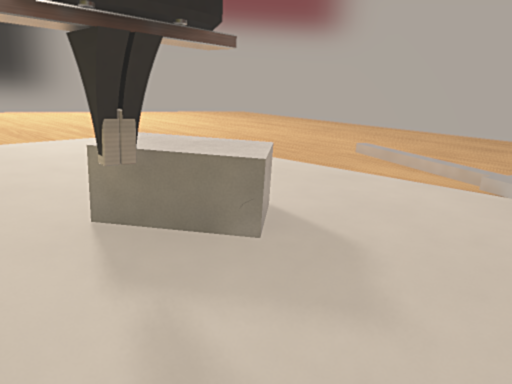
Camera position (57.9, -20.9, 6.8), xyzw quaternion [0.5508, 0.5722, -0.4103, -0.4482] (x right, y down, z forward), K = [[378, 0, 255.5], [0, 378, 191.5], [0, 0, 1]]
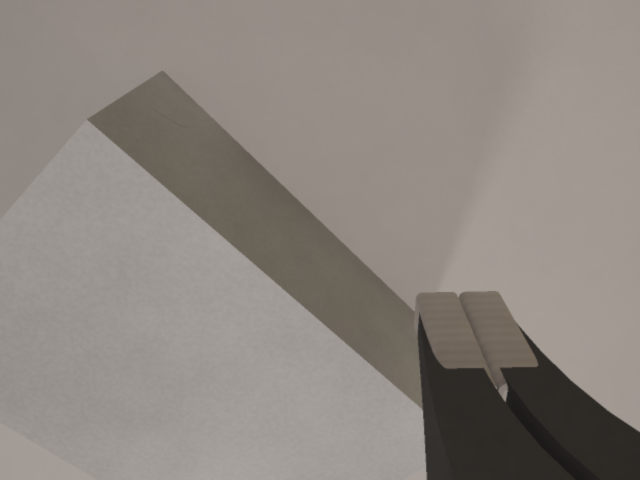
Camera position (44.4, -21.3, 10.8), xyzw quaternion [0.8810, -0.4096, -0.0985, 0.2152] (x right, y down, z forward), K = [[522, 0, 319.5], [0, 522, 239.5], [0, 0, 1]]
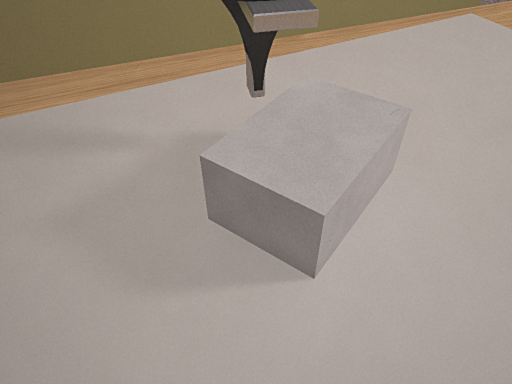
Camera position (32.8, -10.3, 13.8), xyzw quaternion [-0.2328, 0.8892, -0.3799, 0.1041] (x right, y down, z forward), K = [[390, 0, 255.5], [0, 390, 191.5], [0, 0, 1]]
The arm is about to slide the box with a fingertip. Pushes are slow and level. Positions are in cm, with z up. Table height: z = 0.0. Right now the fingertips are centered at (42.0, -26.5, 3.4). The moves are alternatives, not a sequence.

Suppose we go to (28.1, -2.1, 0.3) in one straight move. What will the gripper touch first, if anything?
The box

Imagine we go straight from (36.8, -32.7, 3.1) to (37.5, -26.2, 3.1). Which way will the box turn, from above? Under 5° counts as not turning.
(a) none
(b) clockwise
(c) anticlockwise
a

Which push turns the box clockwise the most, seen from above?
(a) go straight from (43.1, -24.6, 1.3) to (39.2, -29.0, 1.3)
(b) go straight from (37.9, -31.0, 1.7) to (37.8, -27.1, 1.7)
(a)

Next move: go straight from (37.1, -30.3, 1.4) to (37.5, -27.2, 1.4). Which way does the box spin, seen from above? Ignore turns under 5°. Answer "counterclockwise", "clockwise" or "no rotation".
no rotation

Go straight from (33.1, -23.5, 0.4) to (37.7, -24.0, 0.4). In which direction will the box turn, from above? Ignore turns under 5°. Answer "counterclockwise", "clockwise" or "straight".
straight

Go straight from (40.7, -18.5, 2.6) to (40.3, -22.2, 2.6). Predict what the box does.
It slides, and turns clockwise by about 20° (seen from above).
